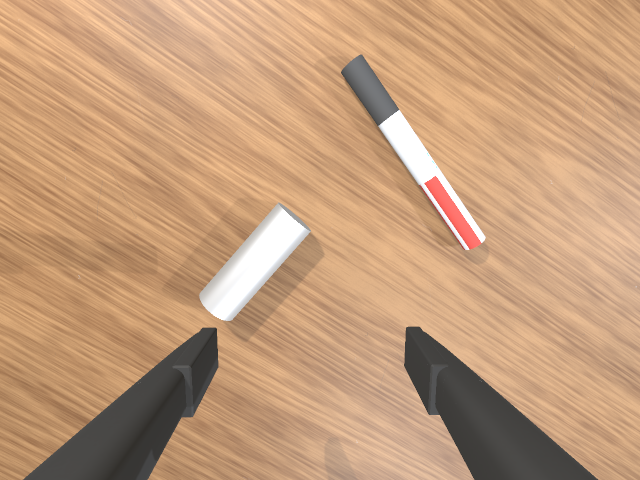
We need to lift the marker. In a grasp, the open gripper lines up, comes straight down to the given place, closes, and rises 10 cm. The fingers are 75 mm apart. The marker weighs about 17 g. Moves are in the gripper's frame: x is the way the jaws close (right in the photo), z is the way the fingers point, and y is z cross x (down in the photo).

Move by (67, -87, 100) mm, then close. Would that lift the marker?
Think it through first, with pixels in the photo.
Open fingertips: (357, 150) and (472, 151)
Their height above the table: 5 mm
Way in: clear.
The fingers overlap it by 11 mm from their tips.
Width at the pads: 31 mm
Once gripped, the pads press on it head-on.
Weight: about 17 g
Center of mass: (415, 156), 5 mm horizontally from the middle of where it's gripped
The pads can hold that.
Answer: Yes.
